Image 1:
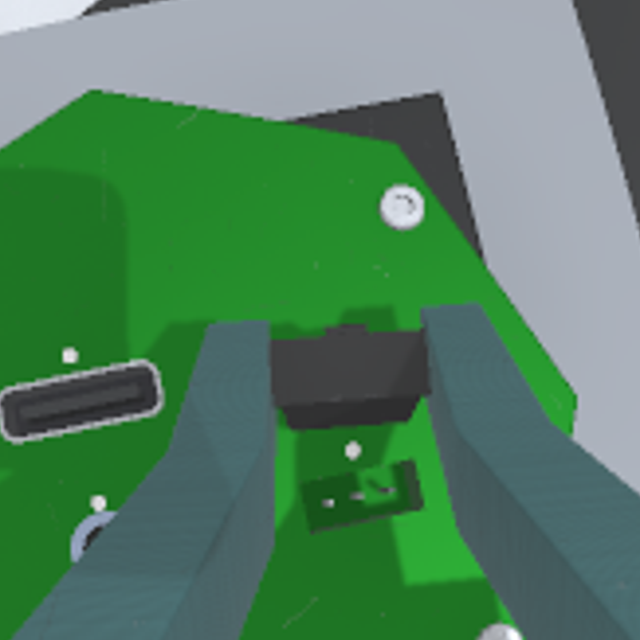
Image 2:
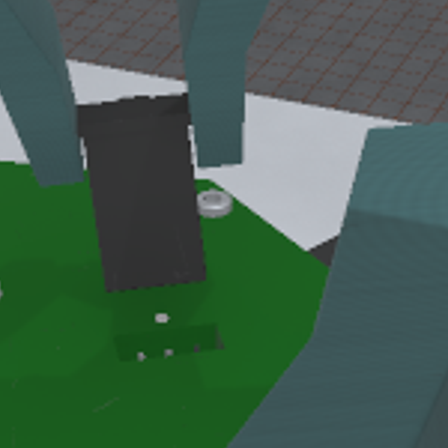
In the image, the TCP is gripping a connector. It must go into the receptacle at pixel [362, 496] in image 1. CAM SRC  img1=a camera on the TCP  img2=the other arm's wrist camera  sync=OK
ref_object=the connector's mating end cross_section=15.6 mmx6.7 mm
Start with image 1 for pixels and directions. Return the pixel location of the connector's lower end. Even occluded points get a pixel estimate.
[347, 402]
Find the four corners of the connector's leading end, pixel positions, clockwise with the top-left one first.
[286, 381], [404, 372], [408, 422], [290, 431]
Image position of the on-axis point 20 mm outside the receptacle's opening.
[381, 495]
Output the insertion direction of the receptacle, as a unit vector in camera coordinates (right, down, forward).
[0.01, 0.14, 0.99]
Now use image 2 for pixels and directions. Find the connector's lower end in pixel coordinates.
[156, 277]
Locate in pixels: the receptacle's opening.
[168, 342]
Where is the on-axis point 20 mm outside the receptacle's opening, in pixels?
[165, 229]
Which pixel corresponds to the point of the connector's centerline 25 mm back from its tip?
[136, 133]
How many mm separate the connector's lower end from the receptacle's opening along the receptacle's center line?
3.7 mm
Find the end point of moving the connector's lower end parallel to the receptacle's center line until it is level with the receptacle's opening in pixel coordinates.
[156, 296]
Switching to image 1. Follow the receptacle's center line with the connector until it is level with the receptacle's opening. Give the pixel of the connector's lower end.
[344, 404]
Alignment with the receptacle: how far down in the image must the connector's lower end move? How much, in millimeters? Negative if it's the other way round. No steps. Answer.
12.5
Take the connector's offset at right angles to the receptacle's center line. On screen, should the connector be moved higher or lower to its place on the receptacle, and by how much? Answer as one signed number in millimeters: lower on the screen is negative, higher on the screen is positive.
-12.5 mm
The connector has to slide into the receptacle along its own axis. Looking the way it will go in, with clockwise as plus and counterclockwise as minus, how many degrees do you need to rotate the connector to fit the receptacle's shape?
-8°
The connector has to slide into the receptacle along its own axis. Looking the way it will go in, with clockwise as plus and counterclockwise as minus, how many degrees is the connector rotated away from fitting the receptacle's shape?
+8°
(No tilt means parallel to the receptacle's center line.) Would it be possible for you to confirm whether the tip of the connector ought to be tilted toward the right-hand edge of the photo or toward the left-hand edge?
It ought to be tilted toward the left-hand edge.
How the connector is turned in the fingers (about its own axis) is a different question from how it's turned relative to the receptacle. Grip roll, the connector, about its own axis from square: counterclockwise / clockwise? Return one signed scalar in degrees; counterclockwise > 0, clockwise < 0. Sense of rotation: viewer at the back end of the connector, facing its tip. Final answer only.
0
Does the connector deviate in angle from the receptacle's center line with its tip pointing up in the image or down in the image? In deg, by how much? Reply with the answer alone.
Down, 3°
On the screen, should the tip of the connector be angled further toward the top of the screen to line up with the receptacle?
Yes
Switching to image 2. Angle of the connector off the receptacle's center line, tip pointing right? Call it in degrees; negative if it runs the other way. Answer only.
5
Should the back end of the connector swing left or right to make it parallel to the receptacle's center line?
Right
